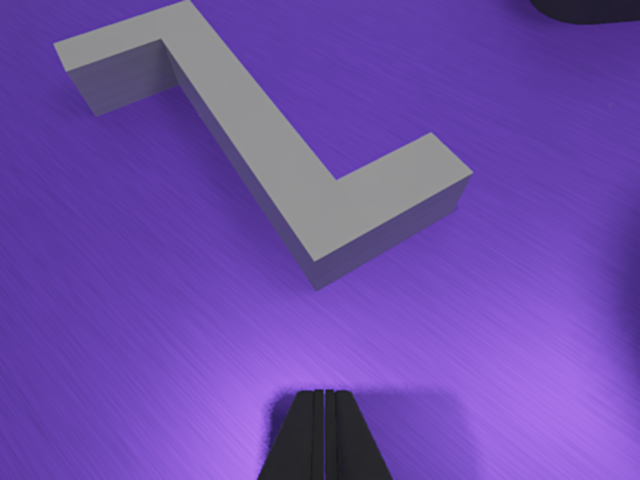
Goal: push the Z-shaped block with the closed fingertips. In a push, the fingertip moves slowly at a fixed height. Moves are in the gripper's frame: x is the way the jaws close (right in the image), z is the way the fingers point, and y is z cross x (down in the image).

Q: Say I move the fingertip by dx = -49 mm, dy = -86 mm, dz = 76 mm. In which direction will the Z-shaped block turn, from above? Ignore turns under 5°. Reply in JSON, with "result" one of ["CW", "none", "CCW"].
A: {"result": "none"}

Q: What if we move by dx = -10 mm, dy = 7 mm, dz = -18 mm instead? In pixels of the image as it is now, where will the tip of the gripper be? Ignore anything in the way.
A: (275, 478)

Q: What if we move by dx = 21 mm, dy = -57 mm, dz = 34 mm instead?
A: (393, 163)

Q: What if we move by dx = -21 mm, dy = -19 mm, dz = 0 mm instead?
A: (238, 324)
